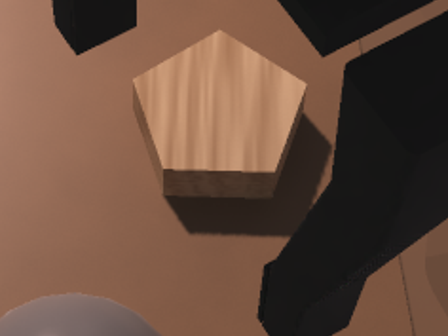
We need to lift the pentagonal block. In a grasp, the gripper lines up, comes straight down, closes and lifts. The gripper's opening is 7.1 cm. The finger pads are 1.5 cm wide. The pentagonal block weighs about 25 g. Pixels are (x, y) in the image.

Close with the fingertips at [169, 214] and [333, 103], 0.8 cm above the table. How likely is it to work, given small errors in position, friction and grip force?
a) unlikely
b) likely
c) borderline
c
